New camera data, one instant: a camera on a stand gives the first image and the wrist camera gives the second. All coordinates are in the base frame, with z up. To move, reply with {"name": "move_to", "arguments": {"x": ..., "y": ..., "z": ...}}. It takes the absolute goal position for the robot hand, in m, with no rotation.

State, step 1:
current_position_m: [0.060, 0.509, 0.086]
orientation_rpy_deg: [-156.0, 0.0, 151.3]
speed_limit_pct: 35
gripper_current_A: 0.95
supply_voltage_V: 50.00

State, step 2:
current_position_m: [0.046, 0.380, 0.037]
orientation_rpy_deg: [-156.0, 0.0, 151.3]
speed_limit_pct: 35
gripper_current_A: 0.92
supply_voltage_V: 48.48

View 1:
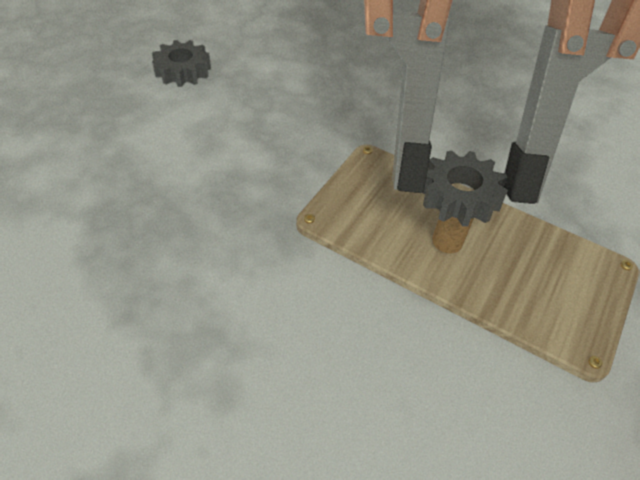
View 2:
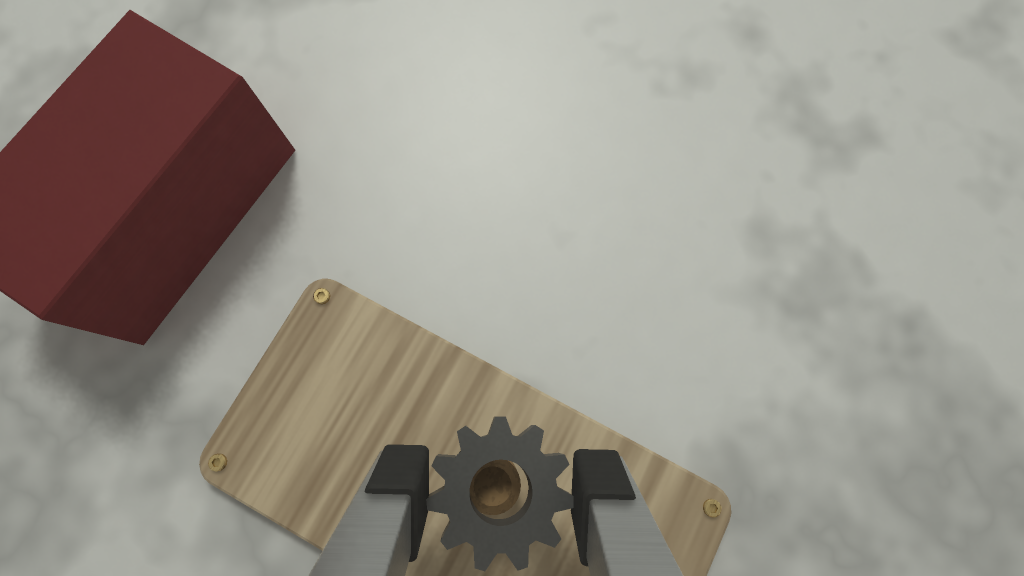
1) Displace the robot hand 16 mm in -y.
{"name": "move_to", "arguments": {"x": 0.046, "y": 0.364, "z": 0.037}}
